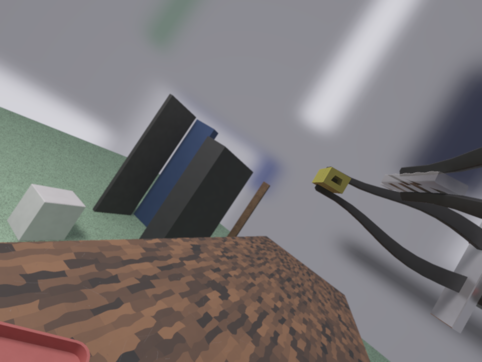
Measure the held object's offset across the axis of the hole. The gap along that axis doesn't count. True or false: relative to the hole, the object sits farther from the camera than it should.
True
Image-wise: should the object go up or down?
Up
